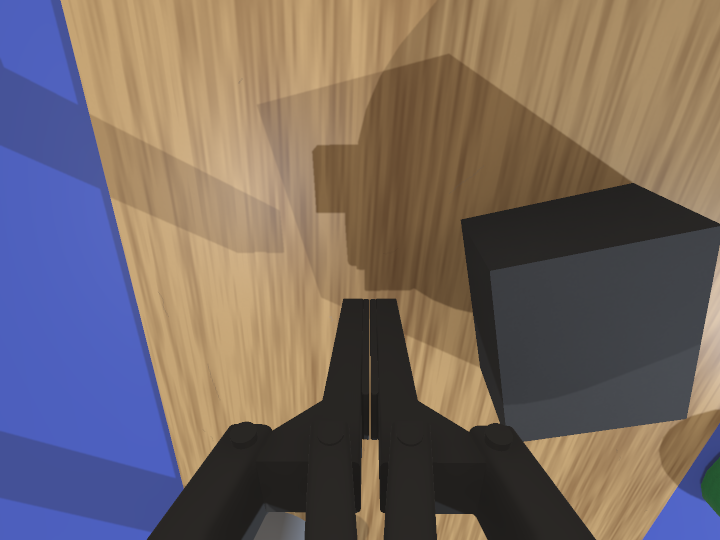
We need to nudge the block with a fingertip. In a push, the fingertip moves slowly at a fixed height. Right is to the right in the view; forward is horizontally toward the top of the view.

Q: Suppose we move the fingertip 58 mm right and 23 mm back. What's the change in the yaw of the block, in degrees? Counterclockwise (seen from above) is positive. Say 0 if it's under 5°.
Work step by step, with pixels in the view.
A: The push goes from (369, 319) to (555, 380).
In the view, it goes mostly right.
The center of mass is at (569, 315). Projected to the push's height, it's at (574, 322).
The push's line passes below the center of mass.
Pushing right, below the center of mass, turns it counterclockwise.
Answer: 34
